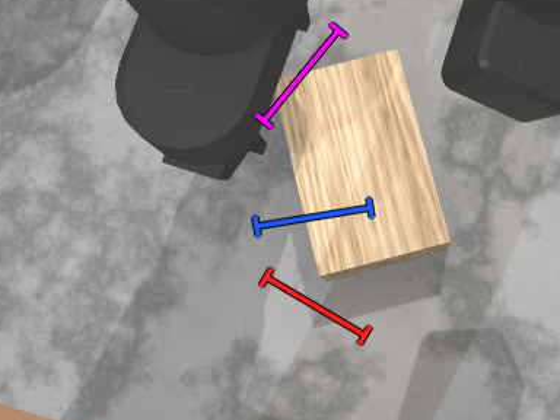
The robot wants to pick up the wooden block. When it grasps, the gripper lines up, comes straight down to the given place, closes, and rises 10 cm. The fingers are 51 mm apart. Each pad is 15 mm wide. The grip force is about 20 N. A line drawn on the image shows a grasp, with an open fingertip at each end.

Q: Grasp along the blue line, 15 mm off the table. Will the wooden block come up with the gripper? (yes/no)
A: no
